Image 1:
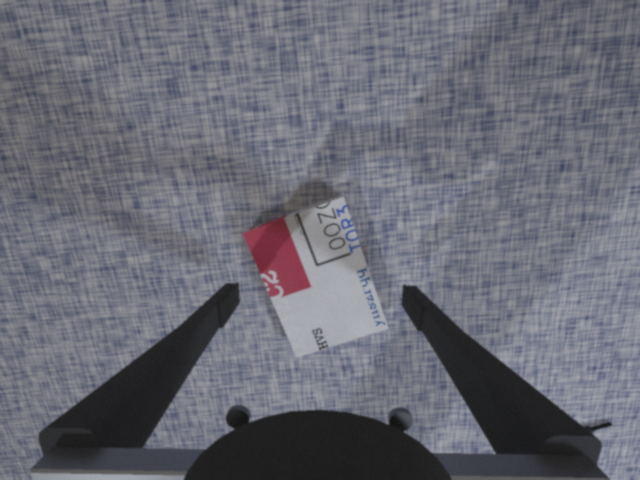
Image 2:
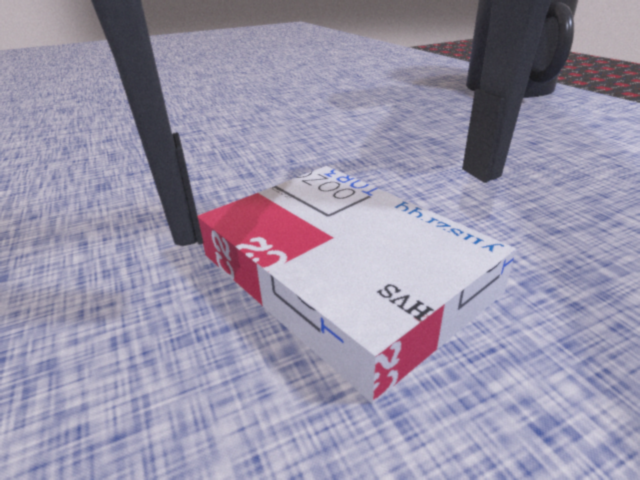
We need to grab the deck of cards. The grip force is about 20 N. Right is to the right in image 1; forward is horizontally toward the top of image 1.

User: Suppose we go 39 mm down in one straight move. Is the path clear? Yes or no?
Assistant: No
